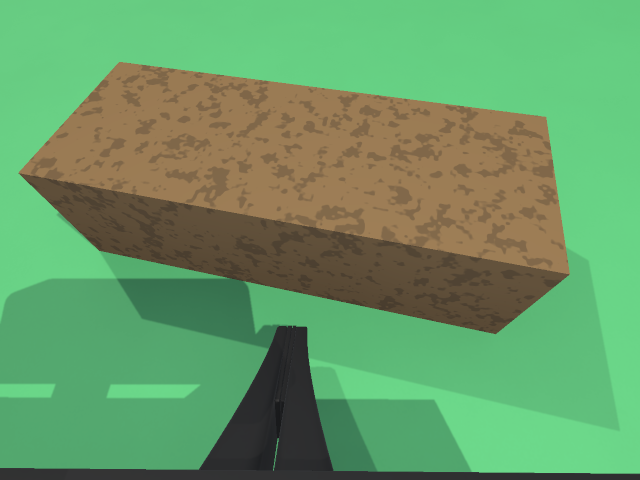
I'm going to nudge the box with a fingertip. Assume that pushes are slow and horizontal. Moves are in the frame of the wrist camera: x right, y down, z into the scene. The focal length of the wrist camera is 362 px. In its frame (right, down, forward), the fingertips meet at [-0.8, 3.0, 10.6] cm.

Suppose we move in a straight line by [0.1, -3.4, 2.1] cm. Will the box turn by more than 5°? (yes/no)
no

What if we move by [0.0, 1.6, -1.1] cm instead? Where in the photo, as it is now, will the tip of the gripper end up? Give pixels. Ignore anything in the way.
[289, 413]

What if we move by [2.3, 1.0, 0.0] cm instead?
[373, 373]
